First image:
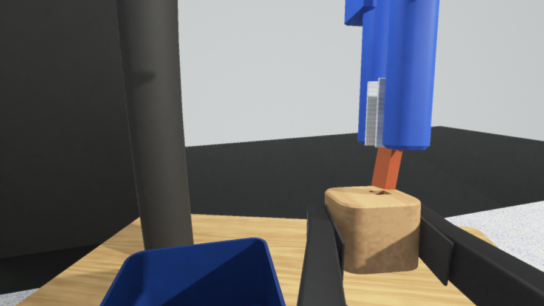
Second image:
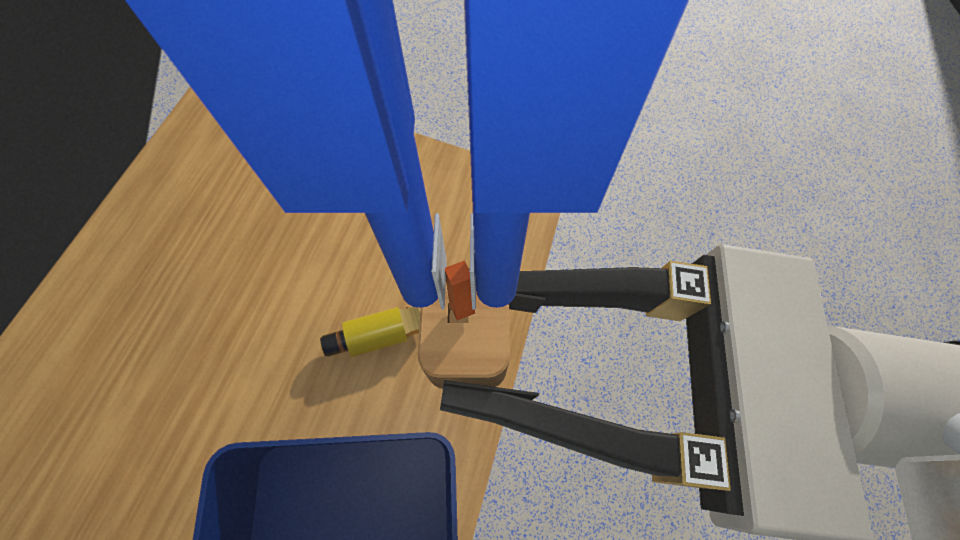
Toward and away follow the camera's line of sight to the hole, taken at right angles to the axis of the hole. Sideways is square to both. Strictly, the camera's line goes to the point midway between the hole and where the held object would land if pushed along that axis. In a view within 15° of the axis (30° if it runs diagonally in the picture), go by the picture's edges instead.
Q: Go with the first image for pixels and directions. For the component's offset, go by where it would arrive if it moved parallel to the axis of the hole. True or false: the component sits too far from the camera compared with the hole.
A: False
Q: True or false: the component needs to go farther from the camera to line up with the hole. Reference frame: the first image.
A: True
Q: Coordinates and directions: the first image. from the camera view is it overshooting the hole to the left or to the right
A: to the right
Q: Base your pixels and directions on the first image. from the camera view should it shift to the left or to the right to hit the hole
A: to the left
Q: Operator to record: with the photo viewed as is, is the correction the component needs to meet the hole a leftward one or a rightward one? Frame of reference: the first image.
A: Leftward
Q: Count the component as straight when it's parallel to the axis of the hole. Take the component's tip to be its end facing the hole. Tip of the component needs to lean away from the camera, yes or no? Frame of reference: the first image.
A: Yes
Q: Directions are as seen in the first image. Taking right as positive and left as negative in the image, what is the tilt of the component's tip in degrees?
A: -8°
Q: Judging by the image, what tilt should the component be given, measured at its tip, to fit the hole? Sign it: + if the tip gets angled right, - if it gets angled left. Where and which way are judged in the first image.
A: 8°
